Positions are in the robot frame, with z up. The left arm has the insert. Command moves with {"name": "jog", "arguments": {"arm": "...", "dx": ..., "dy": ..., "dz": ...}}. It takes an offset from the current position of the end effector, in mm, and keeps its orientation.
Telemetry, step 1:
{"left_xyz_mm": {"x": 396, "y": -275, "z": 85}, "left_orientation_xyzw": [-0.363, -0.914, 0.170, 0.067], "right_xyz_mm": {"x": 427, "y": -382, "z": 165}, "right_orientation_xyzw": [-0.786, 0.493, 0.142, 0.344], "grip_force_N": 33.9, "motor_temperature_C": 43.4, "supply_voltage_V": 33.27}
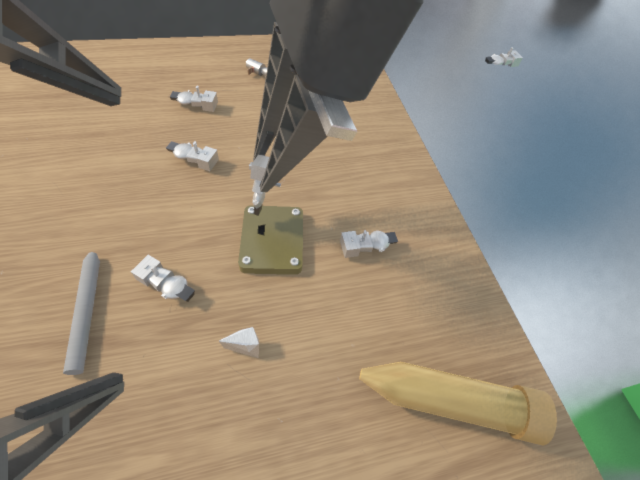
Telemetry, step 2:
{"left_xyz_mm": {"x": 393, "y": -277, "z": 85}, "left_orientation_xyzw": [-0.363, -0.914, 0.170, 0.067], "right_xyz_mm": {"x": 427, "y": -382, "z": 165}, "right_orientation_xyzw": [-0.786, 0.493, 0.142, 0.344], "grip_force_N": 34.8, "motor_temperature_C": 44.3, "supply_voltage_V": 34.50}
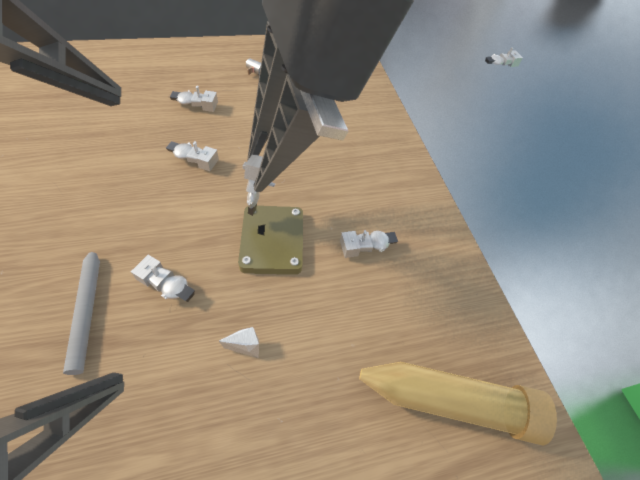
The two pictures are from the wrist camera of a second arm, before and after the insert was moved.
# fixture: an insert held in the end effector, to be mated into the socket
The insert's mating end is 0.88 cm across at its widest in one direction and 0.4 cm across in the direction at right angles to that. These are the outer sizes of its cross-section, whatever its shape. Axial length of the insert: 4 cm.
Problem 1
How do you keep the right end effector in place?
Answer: {"name": "jog", "arguments": {"arm": "right", "dx": 0, "dy": 0, "dz": 0}}
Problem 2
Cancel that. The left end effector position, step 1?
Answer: {"x": 396, "y": -275, "z": 85}
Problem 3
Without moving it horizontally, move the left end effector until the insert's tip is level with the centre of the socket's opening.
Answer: {"name": "jog", "arguments": {"arm": "left", "dx": 0, "dy": 0, "dz": -12}}
